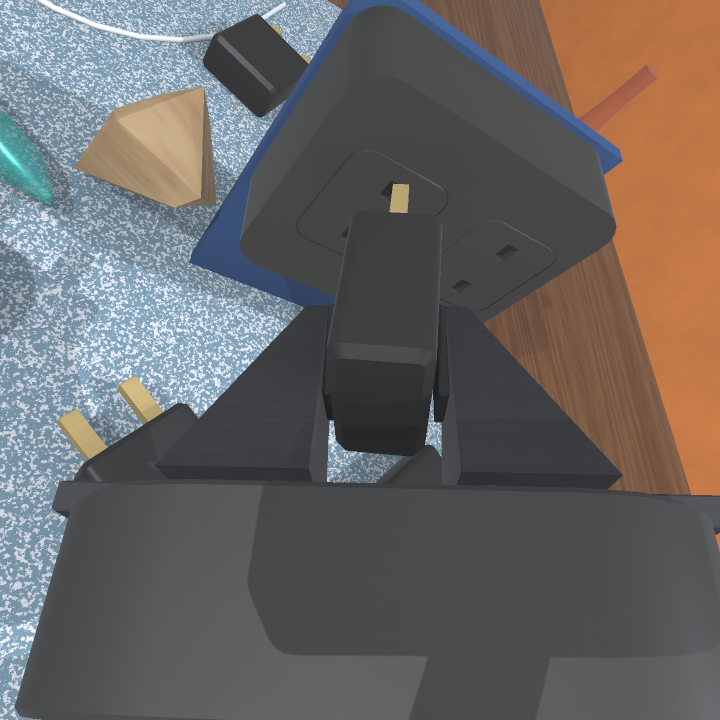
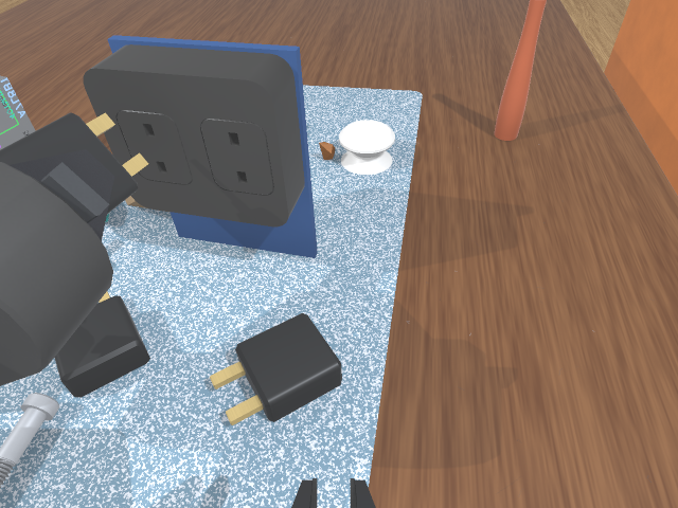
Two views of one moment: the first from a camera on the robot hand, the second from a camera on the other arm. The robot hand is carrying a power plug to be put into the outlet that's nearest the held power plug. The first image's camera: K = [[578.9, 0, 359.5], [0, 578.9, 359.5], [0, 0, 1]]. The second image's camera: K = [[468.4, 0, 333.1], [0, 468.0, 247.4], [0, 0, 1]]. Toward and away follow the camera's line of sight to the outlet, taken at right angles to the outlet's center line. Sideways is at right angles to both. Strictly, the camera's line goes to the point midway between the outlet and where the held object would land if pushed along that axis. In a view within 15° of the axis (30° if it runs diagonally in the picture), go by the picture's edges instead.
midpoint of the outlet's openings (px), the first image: (369, 214)
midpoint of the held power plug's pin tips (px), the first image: (399, 227)
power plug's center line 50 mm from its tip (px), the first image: (382, 380)
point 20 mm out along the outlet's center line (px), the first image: (367, 266)
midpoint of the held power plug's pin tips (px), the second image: (126, 140)
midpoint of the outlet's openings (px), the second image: (155, 149)
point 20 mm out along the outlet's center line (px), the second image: (134, 171)
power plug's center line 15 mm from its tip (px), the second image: (103, 155)
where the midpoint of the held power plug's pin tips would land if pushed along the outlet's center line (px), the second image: (145, 122)
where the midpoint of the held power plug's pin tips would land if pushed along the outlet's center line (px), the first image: (399, 182)
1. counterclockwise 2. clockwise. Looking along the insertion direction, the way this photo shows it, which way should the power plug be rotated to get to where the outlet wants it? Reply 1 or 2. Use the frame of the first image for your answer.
2
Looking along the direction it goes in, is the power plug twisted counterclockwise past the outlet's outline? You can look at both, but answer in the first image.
Yes.
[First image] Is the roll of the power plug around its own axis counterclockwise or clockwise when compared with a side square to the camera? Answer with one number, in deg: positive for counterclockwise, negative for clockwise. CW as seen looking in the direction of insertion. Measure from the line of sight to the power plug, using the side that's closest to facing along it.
+3
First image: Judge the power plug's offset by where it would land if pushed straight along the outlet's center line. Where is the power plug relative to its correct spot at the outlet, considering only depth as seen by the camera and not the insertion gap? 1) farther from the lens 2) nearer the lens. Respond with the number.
2
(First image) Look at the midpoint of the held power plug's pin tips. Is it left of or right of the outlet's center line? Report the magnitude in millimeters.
right, 8.5 mm
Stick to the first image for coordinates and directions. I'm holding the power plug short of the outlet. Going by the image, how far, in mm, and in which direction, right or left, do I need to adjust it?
8.5 mm, left
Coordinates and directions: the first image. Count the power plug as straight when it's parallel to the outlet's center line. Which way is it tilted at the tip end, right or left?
right
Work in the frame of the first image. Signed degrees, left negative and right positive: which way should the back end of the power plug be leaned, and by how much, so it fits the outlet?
+4°
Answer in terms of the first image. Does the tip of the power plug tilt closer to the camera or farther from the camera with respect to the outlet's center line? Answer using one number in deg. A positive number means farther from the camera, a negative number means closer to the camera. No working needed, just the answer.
+7
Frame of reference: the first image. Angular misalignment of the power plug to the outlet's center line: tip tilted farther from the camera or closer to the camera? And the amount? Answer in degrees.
farther, 7 degrees
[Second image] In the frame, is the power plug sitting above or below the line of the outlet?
Above
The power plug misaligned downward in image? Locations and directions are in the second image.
No
